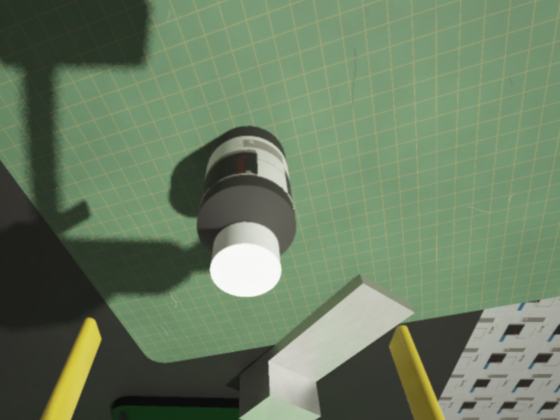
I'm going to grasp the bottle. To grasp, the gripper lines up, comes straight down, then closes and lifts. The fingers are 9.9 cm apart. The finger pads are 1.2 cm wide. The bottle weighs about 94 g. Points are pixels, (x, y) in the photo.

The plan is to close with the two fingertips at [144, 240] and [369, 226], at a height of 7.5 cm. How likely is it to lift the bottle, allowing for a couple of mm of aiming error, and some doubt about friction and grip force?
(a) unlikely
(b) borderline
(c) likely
c
